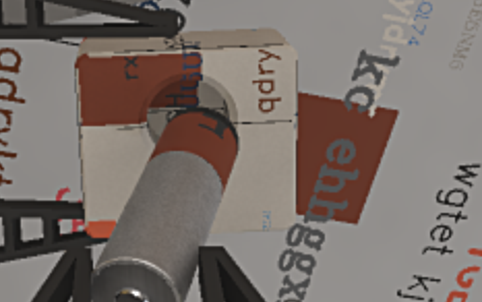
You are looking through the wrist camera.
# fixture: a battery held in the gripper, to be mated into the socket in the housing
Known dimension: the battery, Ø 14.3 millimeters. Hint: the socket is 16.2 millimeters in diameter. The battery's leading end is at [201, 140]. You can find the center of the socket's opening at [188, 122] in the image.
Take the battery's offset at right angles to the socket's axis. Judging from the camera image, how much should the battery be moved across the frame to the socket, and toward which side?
1.9 mm toward the left
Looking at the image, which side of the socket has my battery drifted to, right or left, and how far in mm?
Right, 1.9 mm
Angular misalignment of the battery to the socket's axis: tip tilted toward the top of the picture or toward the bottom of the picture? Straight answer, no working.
up
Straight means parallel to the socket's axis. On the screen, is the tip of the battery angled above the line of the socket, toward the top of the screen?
Yes
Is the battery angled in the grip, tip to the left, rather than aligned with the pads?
no
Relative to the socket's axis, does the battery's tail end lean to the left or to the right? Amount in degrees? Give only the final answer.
15.1° left
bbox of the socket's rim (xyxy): [147, 81, 229, 162]
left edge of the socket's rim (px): [146, 122]
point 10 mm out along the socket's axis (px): [191, 135]
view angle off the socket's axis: 14.2°
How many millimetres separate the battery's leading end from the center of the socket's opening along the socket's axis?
Hard to tell from nearly end-on: probably 0 to 15 mm. A look from the side would settle it.
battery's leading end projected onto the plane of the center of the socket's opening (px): [198, 129]
